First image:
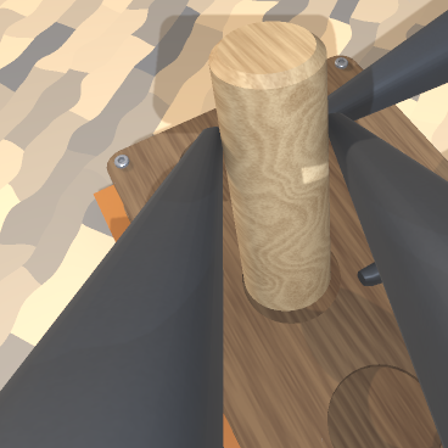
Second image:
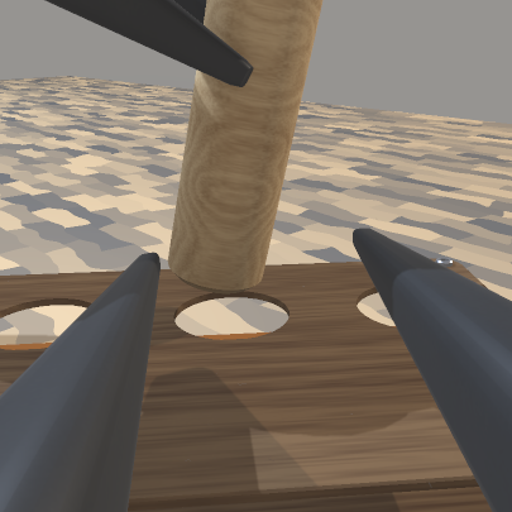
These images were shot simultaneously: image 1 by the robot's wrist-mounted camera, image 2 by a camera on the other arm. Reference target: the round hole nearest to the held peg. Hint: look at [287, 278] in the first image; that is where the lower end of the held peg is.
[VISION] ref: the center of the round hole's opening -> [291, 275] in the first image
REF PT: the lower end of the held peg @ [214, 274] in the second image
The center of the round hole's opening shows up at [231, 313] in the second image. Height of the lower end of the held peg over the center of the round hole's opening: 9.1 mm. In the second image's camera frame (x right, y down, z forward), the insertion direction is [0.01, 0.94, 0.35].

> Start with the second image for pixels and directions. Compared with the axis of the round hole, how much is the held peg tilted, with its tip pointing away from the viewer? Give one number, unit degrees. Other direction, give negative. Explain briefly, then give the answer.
If it were straight, the held peg would be seen about 69° from end-on
It's seen about 65° from end-on
Its tail end leans 69 - 65 = 4° toward the viewer, so its tip points away from the viewer
=> 4
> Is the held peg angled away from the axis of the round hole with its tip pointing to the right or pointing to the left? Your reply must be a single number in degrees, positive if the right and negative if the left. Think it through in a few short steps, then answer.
Tip at [214, 274]
50 mm back along its center line: [252, 67]
If it were straight, that would be at [206, 61]
The difference has a component of 46.1 px to the right
At about 4.63 px/mm, that's 46.1 / 4.63 = 10.0 mm
Its tail end leans asin(10.0 / 50) = 12° that way, so its tip points to the left
=> -12
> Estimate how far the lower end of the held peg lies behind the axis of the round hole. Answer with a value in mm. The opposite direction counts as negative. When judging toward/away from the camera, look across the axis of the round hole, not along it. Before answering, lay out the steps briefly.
The second image: tip at [214, 274], round hole at [231, 313]
The first image: tip at [287, 278], round hole at [291, 275]
Let g be the gap along the axis, d the offset away from the second image's camera, and s the offset to the right in the second image
s ≈ -4.0 mm
In the second image it looks 9.6 mm out along the axis: 0.91 g + 0.42 d + 0.01 s = 9.6
In the first image it looks -1.0 mm across the axis (right is positive): -0.89 d - 0.46 s = -1.0
Solving: g = 9.1 mm, d = 3.2 mm
=> 3.2
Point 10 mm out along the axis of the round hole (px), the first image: [290, 259]
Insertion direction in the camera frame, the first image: [0.03, 0.61, 0.79]
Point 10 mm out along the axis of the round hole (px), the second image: [230, 275]
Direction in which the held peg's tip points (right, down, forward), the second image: [-0.20, 0.90, 0.39]
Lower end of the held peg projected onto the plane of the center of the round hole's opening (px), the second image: [215, 308]
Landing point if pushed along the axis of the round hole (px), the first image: [288, 292]
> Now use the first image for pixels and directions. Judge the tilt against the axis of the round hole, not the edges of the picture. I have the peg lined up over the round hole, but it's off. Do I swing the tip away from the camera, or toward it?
Away from the camera.
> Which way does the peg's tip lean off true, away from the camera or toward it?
Toward
